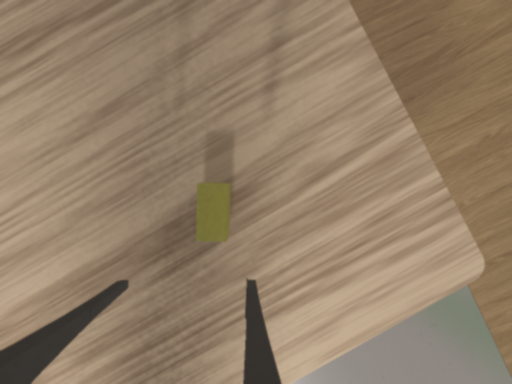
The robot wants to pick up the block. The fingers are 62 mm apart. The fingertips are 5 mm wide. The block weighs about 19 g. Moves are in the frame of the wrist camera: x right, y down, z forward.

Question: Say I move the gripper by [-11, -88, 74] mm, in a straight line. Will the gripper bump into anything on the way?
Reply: Yes

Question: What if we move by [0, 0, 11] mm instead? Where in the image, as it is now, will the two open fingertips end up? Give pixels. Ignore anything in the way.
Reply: [138, 277] and [247, 276]

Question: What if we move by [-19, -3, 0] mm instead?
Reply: [91, 277] and [209, 276]
